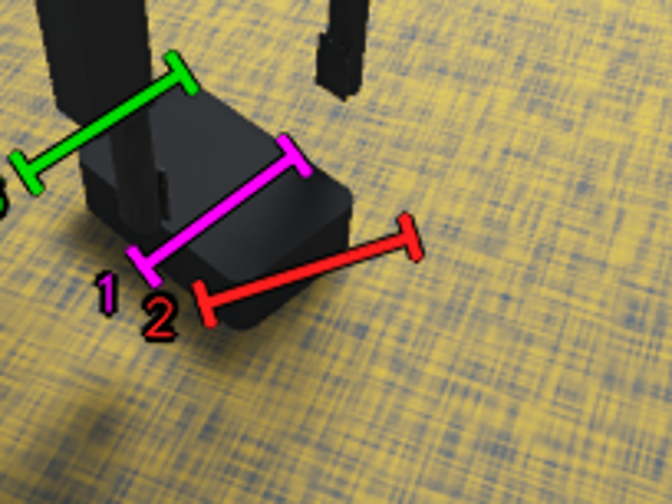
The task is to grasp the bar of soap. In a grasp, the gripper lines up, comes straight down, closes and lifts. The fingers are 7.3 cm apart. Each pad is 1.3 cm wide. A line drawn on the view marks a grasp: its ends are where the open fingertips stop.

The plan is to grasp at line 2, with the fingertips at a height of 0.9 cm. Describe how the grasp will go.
It slips out as the fingers close.
